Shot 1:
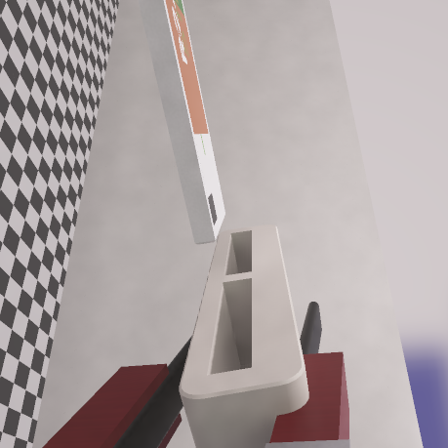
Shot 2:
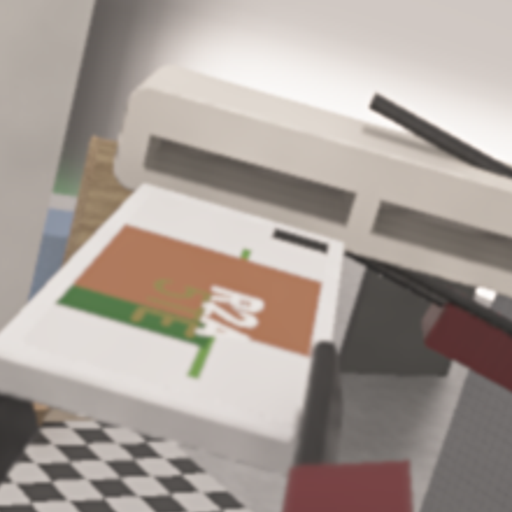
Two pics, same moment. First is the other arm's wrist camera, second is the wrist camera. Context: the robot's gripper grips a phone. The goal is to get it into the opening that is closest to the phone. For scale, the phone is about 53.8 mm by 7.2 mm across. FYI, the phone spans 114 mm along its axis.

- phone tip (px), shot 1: (212, 228)
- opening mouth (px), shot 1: (239, 249)
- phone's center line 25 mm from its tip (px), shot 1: (199, 164)
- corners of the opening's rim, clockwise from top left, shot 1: (230, 233), (251, 230), (251, 271), (223, 275)
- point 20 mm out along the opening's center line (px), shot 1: (230, 202)
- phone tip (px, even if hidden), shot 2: (240, 225)
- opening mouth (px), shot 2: (249, 181)
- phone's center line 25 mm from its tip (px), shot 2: (227, 253)
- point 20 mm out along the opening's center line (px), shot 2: (243, 200)
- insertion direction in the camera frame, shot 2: [0.05, -0.37, 0.93]
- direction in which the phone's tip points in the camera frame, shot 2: [0.10, -0.36, 0.93]
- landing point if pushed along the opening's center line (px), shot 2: (243, 214)
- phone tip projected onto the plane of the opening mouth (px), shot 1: (218, 253)
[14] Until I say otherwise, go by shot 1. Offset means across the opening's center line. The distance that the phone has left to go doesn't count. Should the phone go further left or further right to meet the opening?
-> right
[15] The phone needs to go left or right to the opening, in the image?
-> Right
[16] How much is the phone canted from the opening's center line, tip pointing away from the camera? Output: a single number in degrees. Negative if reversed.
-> -3.2
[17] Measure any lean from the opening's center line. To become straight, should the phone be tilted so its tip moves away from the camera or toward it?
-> It should be tilted so its tip moves away from the camera.
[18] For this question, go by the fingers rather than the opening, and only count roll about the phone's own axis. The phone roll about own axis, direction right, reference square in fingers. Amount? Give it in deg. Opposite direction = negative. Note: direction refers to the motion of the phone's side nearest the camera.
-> -22.3
